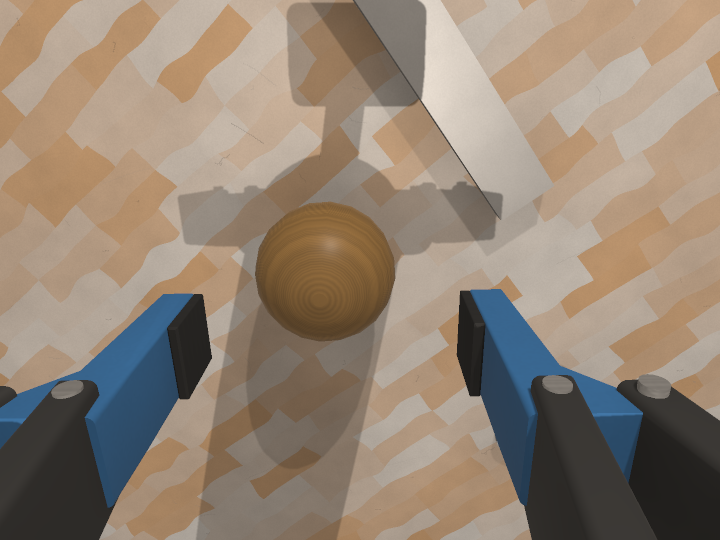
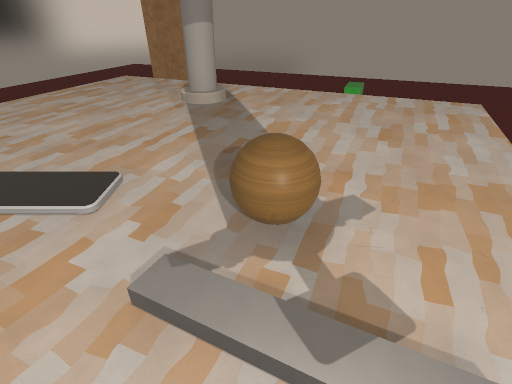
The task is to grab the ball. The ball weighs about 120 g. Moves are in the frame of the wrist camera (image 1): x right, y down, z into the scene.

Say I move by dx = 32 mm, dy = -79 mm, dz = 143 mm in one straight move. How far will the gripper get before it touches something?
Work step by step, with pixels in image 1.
Path of the gripper's tip: [332, 324] to [406, 146]
Height above the table: 168 mm to 6 mm
After 159 mm, a finger hits the steel bar at [470, 132].
Answer: About 159 mm
